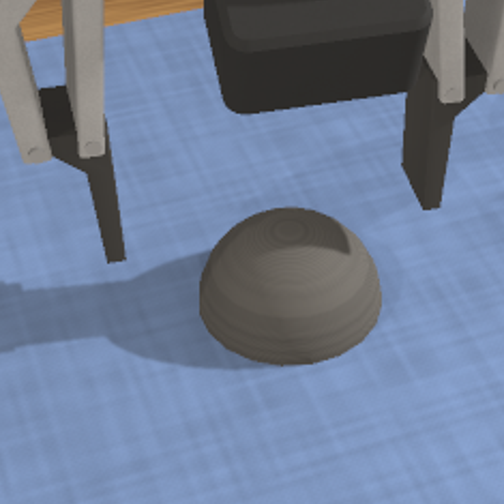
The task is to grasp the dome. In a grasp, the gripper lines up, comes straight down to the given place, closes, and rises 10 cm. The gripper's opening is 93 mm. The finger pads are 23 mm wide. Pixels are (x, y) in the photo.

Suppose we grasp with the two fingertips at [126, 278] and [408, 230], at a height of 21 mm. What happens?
It slips out of the fingers as they lift.
